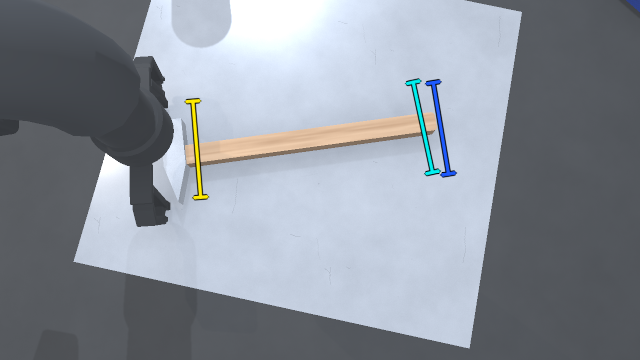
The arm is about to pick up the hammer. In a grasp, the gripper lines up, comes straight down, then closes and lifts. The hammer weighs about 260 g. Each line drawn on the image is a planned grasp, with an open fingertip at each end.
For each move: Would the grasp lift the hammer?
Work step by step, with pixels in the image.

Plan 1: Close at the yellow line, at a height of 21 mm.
Open fingertips: [192, 101] and [200, 197]
Way in: clear.
Between the pads: nothing. They close 6 mm short of it.
Answer: No.
